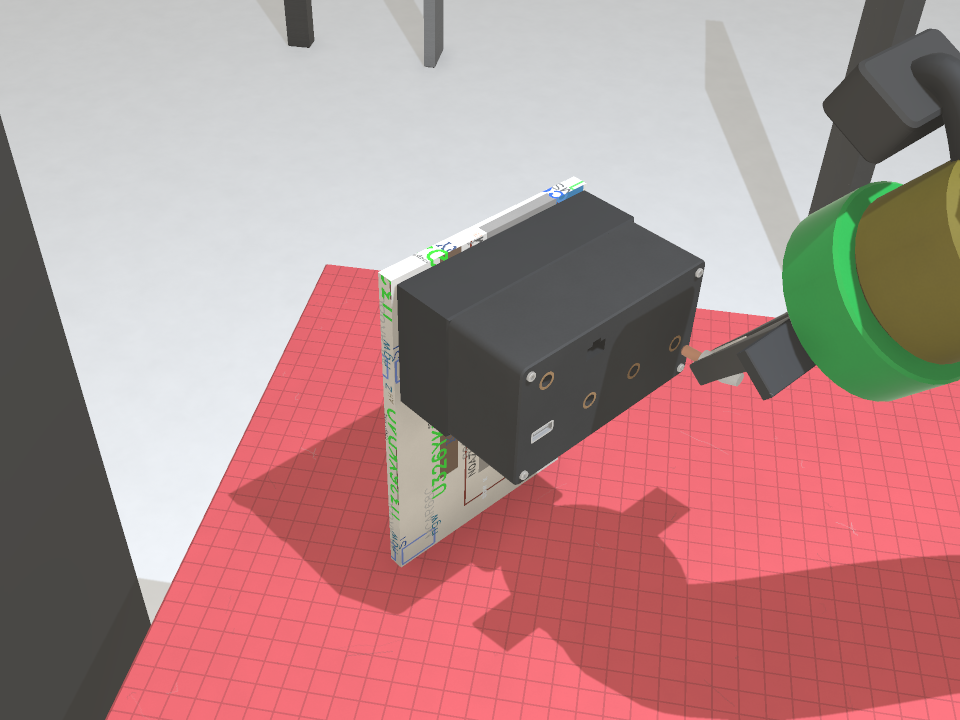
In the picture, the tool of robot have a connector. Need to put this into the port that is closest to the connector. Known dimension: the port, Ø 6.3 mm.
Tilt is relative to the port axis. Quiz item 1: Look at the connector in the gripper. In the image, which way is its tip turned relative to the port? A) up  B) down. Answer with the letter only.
B

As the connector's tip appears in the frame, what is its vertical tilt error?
Tip tilted down

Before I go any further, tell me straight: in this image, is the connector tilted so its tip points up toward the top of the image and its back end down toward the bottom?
No

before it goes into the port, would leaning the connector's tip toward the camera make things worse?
yes

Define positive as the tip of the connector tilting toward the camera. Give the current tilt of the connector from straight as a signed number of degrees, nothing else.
4
